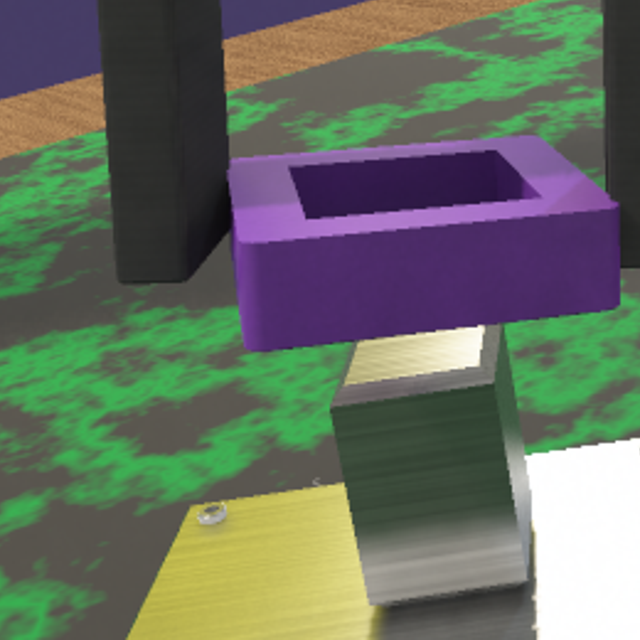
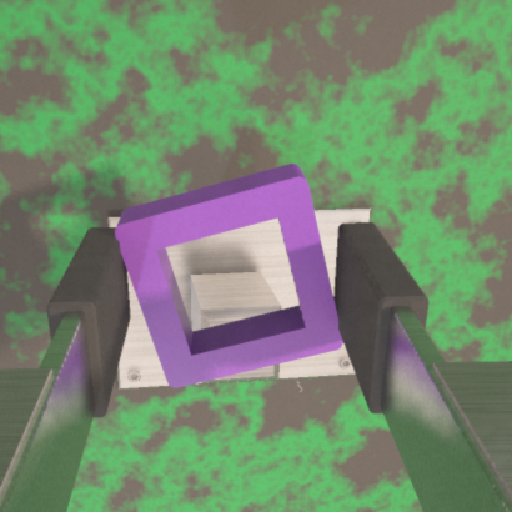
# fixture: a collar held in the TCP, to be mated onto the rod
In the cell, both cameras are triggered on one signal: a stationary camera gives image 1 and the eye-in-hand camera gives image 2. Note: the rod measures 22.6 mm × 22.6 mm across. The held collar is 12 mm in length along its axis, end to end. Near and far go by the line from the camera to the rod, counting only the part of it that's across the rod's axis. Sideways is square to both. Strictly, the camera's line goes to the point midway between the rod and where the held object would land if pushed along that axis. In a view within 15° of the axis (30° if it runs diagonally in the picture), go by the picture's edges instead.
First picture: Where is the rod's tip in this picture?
[418, 346]
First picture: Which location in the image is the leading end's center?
[413, 277]
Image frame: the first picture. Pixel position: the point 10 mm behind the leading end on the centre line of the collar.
[410, 196]
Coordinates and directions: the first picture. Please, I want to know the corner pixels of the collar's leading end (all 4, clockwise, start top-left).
[230, 248], [539, 218], [625, 309], [244, 355]
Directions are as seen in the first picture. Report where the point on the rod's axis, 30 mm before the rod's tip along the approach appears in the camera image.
[382, 149]
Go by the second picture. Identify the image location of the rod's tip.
[242, 348]
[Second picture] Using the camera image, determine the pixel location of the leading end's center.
[231, 269]
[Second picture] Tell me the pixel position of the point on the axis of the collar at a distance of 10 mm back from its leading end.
[232, 286]
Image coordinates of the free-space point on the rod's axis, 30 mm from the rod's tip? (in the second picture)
[262, 400]
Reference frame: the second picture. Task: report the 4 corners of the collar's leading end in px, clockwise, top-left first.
[119, 209], [299, 160], [335, 324], [172, 363]
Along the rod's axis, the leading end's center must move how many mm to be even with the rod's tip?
22.2 mm
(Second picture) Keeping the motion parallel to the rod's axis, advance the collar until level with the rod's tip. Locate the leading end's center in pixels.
[218, 243]
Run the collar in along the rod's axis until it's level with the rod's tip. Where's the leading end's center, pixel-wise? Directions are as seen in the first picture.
[443, 443]
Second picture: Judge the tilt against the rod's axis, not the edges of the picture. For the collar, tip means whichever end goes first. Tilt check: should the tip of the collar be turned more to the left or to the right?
left
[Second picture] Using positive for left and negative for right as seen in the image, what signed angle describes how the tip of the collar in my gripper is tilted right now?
-8°
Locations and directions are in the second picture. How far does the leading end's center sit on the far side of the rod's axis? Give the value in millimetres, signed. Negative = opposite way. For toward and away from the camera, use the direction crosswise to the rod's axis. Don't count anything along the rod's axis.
-30.7
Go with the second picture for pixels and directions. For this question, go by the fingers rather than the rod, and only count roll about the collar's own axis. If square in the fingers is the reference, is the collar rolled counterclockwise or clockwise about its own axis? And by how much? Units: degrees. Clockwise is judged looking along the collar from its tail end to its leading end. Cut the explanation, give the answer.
counterclockwise, 14°
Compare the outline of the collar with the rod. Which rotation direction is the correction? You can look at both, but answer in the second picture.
Clockwise
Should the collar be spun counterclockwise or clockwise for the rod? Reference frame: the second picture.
Clockwise
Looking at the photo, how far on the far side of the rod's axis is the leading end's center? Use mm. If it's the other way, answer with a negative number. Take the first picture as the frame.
-31.2
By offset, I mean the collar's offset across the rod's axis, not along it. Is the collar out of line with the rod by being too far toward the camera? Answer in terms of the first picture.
Yes
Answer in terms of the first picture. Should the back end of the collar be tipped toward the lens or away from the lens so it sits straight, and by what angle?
Toward the lens, 3°
